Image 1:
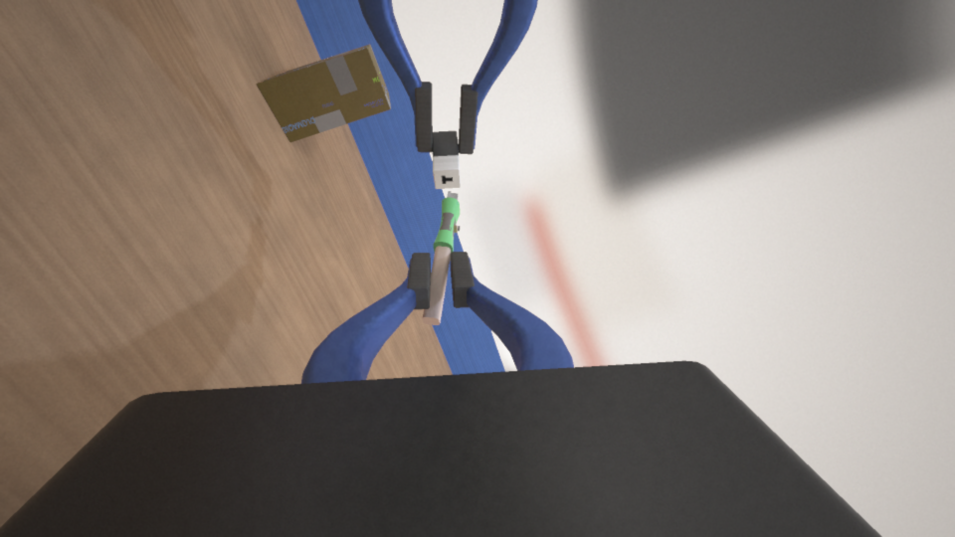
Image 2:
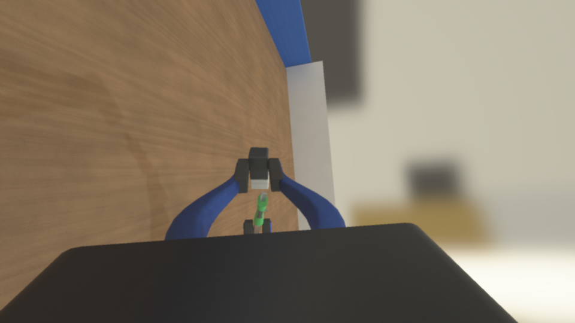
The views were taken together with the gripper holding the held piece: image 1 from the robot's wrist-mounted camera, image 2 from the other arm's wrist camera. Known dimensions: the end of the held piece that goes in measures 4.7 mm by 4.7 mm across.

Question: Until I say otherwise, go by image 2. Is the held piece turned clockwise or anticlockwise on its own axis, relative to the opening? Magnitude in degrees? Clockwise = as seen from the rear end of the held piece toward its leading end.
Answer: Hard to tell from this view: somewhere between 23 degrees clockwise and 10 degrees anticlockwise. I'd look again from closer, or from another side.
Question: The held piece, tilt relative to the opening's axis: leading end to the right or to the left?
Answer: Right
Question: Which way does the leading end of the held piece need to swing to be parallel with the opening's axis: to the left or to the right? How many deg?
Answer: Left, 10 degrees
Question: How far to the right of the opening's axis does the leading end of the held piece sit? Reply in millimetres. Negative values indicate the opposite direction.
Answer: 2.6
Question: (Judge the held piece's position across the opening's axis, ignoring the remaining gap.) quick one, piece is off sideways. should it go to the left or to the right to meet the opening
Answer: to the left
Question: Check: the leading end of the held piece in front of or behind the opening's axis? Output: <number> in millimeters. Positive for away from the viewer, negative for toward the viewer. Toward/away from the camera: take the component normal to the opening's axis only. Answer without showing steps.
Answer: -0.4
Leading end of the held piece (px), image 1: [453, 194]
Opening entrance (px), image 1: [447, 179]
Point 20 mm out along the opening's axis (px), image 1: [448, 210]
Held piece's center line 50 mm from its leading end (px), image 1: [437, 287]
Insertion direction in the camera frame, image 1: [-0.08, -0.85, 0.52]
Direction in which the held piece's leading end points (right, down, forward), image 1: [0.09, -0.85, 0.52]
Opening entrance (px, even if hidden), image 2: [260, 183]
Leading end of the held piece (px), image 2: [264, 193]
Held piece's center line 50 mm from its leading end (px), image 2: [256, 231]
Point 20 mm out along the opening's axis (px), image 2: [261, 201]
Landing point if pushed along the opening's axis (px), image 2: [263, 183]
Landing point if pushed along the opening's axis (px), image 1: [452, 179]
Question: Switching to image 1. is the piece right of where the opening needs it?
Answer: yes
